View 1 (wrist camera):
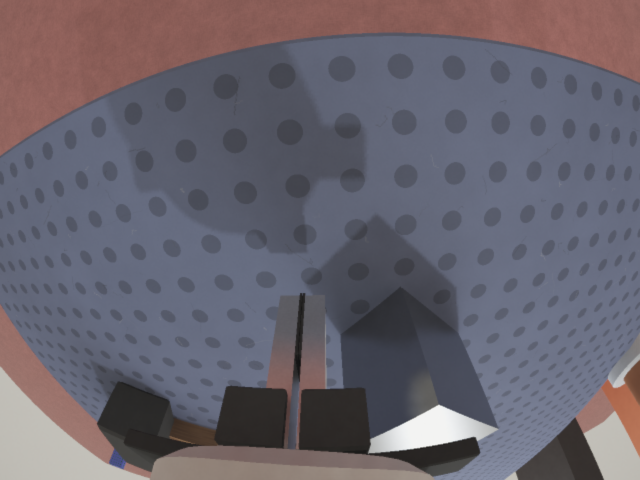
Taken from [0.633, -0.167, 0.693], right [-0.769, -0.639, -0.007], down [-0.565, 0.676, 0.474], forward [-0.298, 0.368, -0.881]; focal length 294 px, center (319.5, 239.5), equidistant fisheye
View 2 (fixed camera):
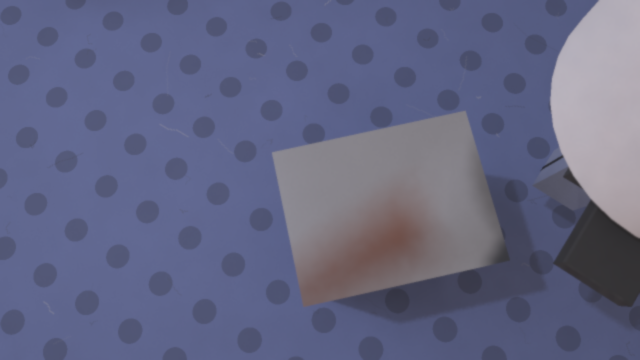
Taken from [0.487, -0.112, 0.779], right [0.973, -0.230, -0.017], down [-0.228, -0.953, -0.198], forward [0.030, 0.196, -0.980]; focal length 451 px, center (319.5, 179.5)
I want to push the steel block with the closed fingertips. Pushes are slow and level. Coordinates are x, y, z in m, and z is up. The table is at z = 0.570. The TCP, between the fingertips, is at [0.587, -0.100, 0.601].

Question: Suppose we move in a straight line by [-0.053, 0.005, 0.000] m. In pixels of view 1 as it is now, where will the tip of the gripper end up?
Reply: [381, 362]

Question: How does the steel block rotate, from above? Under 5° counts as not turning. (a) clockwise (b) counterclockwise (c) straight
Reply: c
